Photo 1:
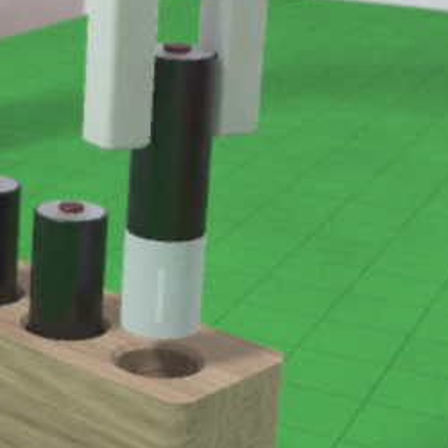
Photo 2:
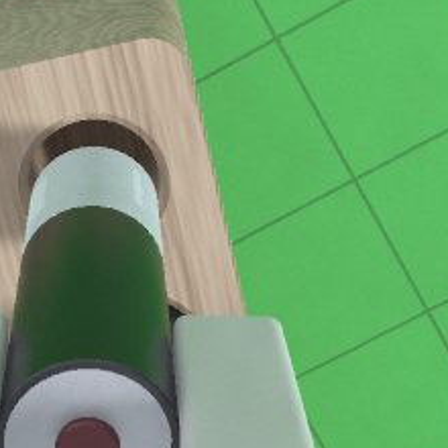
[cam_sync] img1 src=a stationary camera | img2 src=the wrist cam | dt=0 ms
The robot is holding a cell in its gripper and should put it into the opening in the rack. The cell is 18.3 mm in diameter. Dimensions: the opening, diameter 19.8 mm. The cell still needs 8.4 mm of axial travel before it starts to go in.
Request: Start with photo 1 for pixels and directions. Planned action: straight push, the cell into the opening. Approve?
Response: Yes. It's lined up and straight, so guide it straight in.
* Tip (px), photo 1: [159, 325]
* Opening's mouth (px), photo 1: [157, 359]
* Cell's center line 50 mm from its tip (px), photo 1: [172, 117]
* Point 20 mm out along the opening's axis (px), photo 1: [163, 278]
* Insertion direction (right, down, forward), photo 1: [-0.05, 0.96, 0.27]
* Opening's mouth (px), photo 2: [94, 185]
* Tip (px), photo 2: [94, 206]
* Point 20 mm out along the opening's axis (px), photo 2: [91, 236]
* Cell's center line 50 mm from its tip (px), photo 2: [89, 371]
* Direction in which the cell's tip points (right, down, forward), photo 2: [-0.02, -0.32, 0.95]
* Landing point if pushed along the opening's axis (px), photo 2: [95, 185]
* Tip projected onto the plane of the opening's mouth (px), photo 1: [157, 359]
